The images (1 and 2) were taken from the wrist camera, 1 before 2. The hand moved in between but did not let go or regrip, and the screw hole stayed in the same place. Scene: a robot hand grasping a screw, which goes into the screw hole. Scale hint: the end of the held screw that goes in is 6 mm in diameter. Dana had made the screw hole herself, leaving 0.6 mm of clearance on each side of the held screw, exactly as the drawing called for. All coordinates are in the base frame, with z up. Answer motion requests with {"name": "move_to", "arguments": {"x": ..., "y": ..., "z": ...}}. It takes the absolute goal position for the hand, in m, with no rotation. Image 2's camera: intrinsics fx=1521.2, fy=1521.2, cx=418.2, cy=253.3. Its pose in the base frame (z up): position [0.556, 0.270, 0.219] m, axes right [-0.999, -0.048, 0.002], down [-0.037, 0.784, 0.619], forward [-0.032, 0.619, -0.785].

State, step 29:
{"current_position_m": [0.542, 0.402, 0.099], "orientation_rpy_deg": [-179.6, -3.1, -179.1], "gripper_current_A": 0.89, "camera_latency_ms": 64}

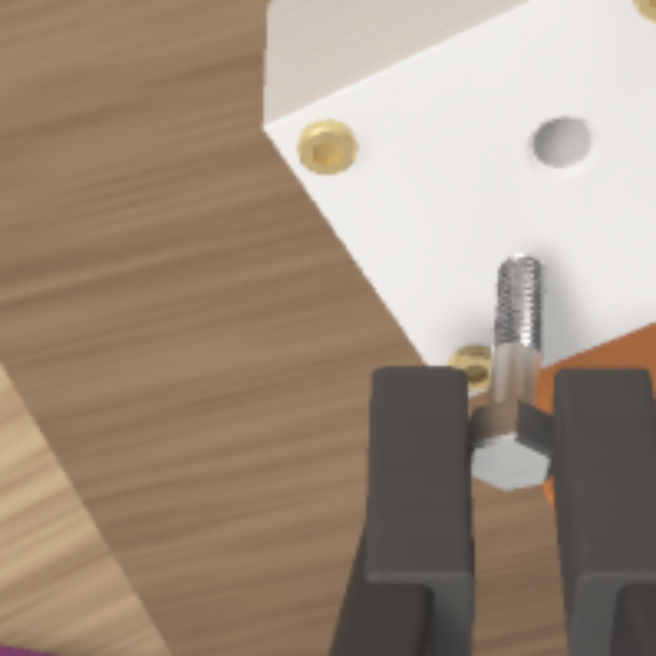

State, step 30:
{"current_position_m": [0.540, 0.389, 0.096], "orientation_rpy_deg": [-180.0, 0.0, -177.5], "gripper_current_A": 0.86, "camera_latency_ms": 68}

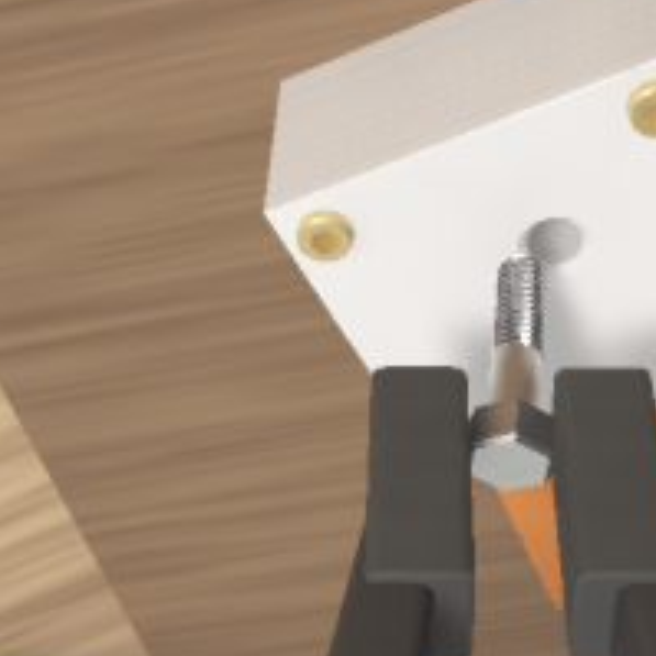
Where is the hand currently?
[0.540, 0.389, 0.096]

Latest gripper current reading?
0.86 A

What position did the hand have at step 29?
[0.542, 0.402, 0.099]
